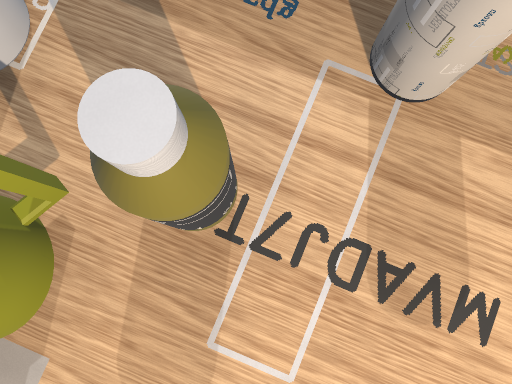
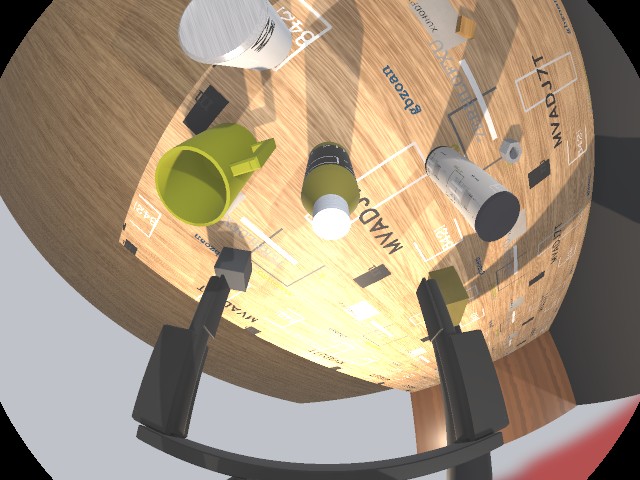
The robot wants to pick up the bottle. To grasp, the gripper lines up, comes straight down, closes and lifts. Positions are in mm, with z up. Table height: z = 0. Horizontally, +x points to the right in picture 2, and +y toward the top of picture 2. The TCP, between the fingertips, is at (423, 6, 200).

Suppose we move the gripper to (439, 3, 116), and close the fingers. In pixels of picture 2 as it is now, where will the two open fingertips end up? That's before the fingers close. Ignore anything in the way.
(281, 204) and (404, 207)

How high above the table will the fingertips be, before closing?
116 mm

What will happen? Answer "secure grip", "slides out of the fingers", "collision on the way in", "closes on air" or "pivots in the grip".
secure grip
